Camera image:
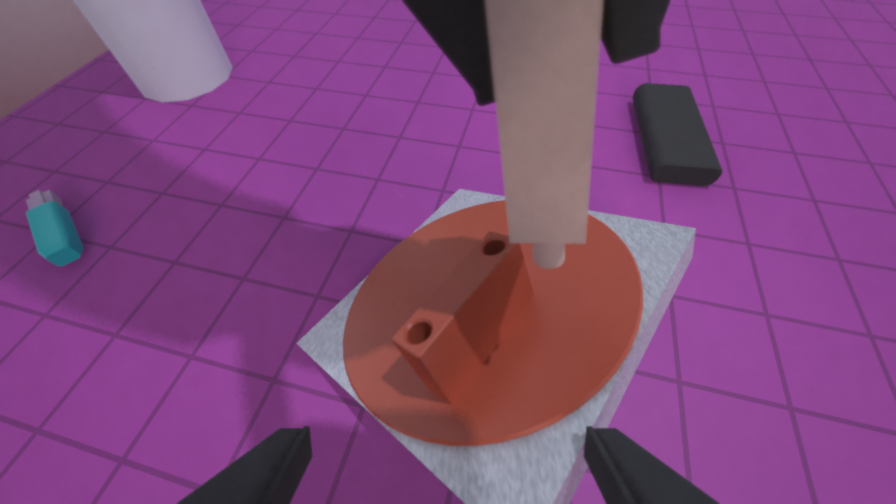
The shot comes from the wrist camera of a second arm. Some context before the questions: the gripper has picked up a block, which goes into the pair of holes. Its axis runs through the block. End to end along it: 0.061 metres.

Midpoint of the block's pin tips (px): (551, 215)
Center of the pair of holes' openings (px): (458, 285)
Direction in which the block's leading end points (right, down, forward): [0.18, 0.76, 0.62]
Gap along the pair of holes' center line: 13.1 mm
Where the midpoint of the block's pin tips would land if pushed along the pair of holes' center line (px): (557, 249)
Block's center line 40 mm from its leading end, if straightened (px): (521, 65)
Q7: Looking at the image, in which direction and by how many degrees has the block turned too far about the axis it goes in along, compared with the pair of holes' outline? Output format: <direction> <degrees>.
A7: counterclockwise 27
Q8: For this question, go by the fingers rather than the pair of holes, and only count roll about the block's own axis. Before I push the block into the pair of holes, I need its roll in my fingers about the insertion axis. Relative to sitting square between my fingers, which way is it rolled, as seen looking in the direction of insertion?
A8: Clockwise
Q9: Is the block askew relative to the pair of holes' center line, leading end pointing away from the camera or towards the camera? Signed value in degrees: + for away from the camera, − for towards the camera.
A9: 0
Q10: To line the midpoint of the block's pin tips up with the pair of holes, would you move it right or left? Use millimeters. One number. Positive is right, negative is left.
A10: -31.7
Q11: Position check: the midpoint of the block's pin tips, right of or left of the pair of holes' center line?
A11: Right
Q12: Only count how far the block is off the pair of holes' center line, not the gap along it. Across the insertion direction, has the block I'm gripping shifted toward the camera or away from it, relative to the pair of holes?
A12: It has shifted away from the camera.
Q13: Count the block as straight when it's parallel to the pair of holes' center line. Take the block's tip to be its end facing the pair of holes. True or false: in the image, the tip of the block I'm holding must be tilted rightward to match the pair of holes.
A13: True
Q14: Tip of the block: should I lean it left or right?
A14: Right.
